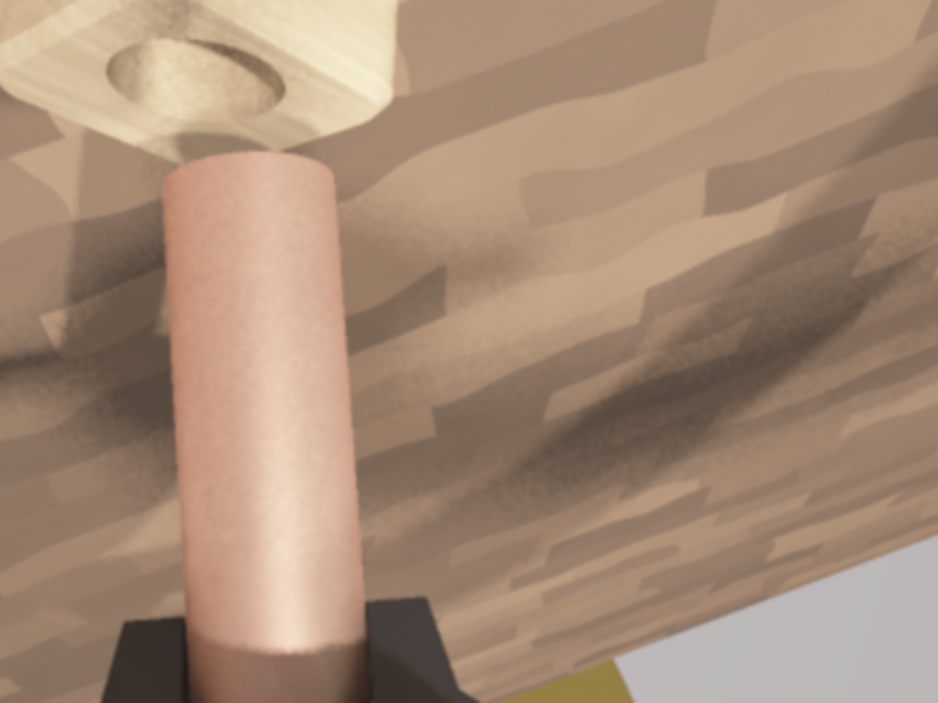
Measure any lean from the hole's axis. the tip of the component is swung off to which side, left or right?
left
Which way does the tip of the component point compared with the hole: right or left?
Left
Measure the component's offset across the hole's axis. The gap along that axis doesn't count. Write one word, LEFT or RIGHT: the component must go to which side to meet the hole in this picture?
LEFT
